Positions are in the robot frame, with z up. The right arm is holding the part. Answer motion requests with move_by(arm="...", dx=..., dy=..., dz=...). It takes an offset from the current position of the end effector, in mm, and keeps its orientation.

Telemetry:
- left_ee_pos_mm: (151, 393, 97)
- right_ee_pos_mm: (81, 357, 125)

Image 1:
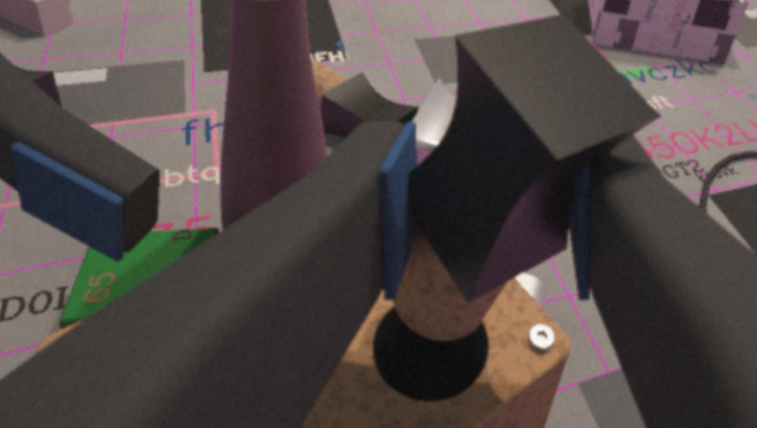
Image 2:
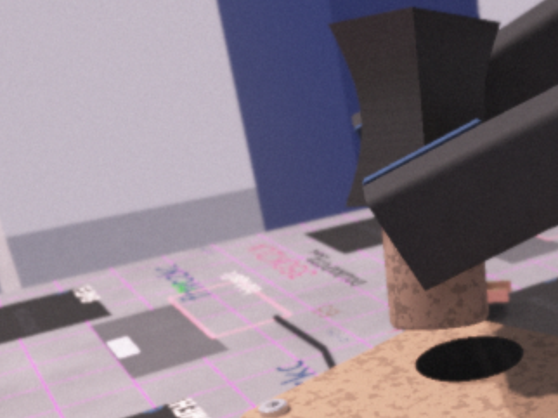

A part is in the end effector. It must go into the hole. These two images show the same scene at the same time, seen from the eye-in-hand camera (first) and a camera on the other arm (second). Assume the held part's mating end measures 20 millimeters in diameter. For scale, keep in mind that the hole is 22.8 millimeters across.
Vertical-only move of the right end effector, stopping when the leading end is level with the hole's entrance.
move_by(arm="right", dx=0, dy=0, dz=-9)
